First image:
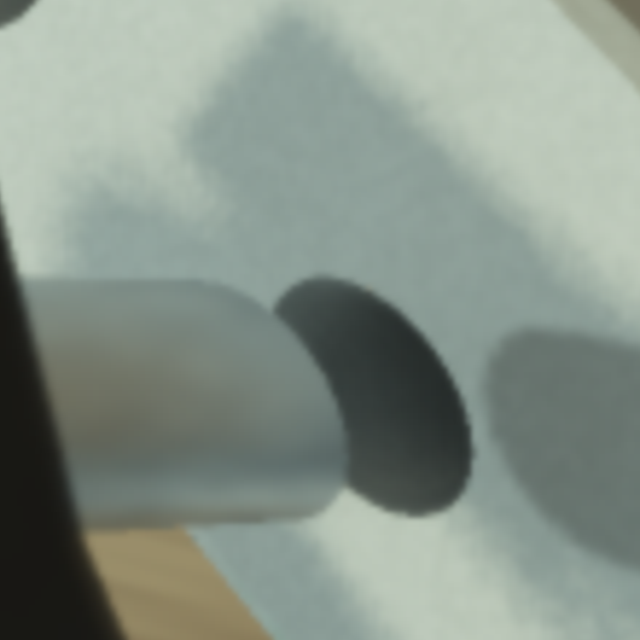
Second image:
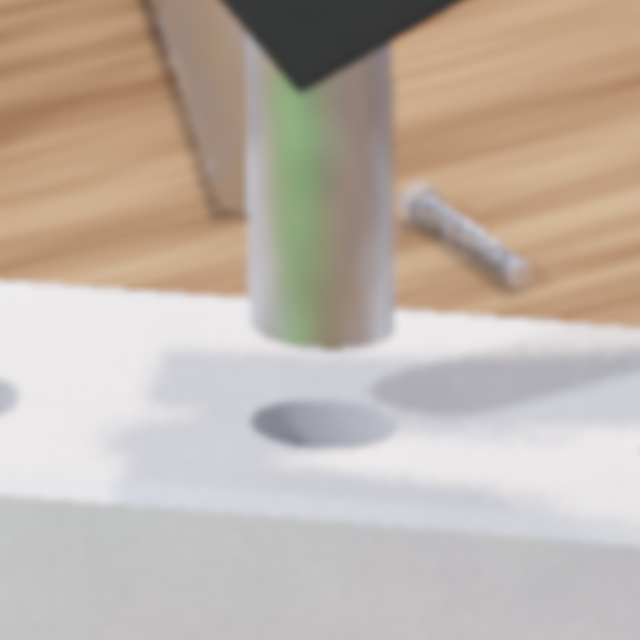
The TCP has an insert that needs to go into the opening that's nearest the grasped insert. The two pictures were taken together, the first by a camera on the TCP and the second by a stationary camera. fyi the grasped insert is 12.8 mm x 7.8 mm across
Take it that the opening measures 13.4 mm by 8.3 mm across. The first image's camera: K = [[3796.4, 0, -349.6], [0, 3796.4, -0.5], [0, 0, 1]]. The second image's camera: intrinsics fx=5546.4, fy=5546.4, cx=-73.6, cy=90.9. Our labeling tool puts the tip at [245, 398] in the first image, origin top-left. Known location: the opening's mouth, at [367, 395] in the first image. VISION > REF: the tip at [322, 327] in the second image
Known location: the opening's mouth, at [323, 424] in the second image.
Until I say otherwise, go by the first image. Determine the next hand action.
It's lined up and straight, so slide it straight in.

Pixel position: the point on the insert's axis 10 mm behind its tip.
[114, 401]

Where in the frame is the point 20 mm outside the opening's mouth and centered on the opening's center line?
[117, 400]

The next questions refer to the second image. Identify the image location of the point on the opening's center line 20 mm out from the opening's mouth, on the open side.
[321, 230]

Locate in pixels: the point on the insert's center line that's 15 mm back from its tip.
[320, 179]

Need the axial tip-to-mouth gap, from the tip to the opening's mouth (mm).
10.2 mm

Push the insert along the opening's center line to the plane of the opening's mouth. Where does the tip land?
[324, 424]

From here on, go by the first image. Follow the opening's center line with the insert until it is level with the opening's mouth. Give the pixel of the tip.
[368, 396]
